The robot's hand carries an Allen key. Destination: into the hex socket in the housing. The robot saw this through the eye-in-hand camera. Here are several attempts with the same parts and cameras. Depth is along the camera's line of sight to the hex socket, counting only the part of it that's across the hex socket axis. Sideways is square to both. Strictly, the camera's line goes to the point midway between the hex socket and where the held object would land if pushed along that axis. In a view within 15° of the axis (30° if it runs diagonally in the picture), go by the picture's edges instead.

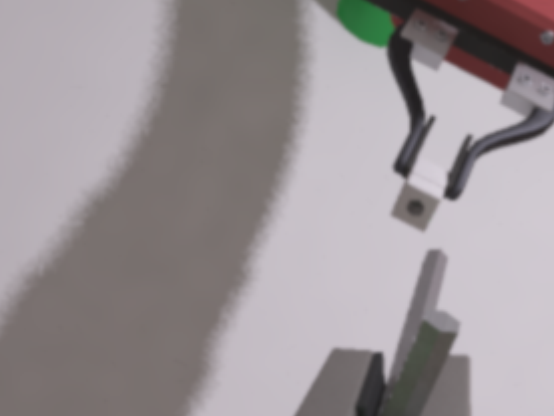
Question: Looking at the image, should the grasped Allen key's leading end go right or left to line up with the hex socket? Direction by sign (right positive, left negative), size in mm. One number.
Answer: -9
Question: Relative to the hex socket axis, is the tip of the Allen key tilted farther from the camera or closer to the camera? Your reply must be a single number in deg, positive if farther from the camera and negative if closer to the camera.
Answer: 2
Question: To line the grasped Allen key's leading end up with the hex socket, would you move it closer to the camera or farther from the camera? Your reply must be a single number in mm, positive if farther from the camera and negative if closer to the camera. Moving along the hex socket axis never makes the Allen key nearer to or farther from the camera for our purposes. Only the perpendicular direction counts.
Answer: 17
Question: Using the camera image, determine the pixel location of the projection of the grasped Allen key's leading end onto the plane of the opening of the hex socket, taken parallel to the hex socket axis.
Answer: (461, 162)

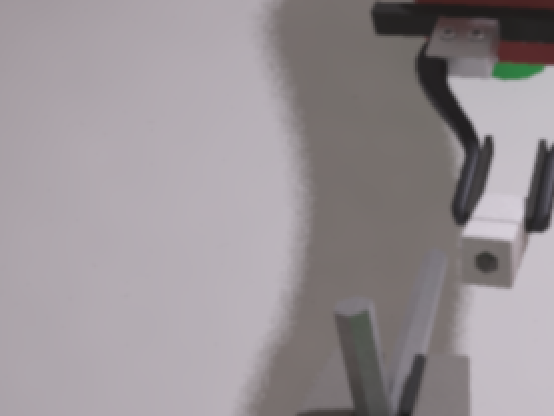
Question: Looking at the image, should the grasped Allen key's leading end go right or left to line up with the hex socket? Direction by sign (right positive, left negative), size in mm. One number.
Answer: 10
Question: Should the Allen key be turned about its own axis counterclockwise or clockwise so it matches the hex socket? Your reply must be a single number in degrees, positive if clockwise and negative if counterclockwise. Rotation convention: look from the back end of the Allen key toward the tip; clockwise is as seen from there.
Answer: 7
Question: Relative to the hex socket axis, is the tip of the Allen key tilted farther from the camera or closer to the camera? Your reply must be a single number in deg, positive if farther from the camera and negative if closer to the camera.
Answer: 7
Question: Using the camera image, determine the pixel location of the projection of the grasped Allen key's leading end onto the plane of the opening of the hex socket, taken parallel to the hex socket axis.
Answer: (436, 257)

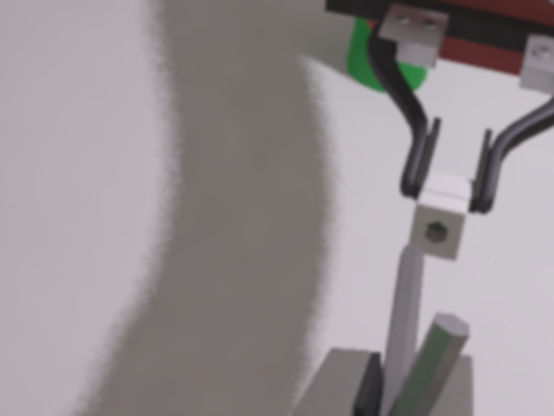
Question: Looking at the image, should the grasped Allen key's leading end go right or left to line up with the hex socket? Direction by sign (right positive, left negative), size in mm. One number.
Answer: 3
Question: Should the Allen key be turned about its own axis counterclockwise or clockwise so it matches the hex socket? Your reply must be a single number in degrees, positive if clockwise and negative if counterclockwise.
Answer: -12
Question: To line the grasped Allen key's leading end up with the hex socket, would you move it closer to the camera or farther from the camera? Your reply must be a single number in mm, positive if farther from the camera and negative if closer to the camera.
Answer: -3
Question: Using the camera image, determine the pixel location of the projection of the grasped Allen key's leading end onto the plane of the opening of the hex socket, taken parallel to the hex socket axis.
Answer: (417, 239)

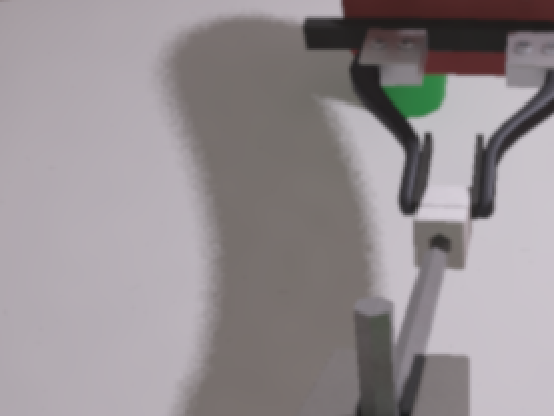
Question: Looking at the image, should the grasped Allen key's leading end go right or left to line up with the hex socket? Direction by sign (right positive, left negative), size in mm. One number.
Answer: 0
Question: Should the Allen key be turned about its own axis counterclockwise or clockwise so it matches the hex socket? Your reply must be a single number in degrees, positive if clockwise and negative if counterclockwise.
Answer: 0
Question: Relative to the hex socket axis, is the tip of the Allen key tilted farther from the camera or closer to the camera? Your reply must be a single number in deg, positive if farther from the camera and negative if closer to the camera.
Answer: 0
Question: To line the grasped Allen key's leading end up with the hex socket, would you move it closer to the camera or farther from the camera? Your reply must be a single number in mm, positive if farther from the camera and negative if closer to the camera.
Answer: 0
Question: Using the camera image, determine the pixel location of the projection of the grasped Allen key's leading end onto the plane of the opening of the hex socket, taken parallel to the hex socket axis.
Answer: (439, 245)

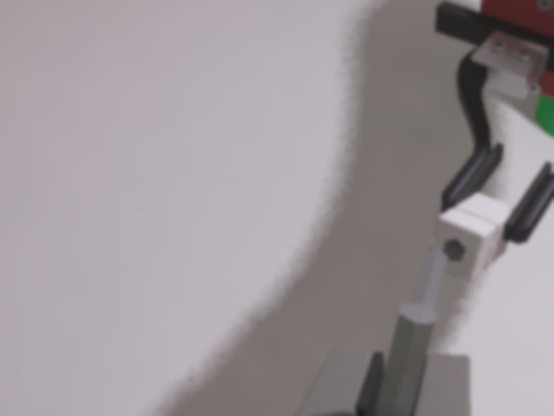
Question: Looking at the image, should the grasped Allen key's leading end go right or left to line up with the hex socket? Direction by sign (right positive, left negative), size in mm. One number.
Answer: 2
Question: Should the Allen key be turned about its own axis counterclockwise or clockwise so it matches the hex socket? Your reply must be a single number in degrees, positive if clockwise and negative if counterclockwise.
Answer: 0
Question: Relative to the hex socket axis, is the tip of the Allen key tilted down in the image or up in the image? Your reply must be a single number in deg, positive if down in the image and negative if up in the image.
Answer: -6
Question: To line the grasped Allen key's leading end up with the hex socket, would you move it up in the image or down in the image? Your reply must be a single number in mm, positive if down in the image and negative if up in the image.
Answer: -1
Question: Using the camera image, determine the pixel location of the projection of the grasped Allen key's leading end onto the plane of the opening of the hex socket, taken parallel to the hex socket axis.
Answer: (444, 252)

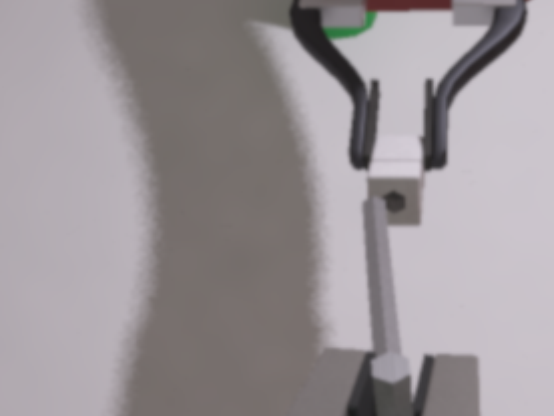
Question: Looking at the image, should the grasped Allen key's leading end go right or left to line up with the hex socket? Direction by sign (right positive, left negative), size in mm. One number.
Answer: 4
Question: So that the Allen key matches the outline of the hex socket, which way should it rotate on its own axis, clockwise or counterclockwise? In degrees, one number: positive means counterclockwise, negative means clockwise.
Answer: 0
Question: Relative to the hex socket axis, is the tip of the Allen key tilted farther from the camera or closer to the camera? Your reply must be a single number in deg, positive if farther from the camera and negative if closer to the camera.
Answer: -7
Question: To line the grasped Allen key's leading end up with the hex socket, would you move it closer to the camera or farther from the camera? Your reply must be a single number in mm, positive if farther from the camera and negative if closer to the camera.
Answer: 2
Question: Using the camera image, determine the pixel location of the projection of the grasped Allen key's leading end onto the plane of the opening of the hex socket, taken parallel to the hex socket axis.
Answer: (376, 191)
